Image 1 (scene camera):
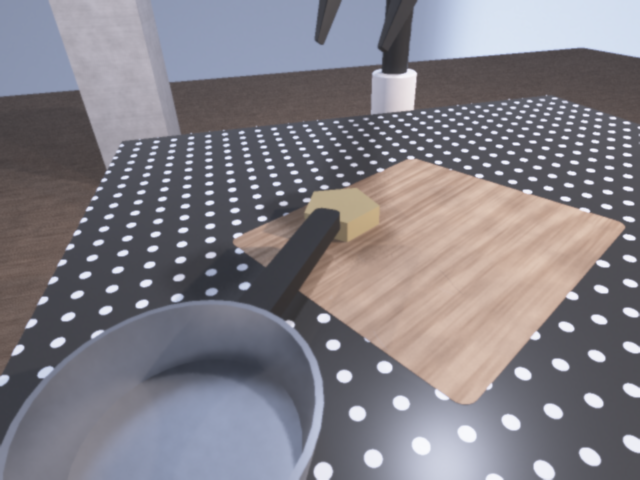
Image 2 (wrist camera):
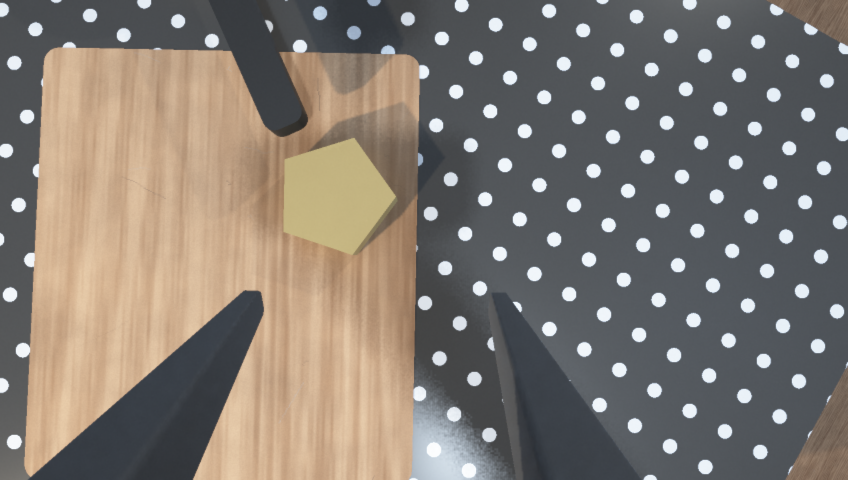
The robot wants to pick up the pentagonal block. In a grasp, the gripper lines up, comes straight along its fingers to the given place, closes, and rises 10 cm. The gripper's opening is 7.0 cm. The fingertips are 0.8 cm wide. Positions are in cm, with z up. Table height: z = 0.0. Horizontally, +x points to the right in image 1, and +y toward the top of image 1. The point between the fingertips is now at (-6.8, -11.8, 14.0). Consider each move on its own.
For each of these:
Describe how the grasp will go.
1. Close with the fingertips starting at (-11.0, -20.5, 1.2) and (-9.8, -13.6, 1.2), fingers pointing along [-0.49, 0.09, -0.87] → A finger hits the pan on the way in.
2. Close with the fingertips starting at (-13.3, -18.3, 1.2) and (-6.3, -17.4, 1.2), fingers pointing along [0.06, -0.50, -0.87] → A finger hits the pentagonal block on the way in.
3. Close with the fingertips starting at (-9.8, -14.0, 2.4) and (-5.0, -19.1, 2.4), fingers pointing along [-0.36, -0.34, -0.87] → The fingers miss it, and close on air.
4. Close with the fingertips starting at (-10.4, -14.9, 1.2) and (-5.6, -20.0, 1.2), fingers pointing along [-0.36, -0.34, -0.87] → It's held firmly, and lifts cleanly.
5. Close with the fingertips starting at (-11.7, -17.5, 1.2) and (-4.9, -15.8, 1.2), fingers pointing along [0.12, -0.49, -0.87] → It's held firmly, and lifts cleanly.
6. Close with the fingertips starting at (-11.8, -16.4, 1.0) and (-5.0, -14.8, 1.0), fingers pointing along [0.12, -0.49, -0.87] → It's held firmly, and lifts cleanly.
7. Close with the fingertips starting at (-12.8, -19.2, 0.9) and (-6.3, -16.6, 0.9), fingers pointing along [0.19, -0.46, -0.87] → A finger hits the pentagonal block on the way in.
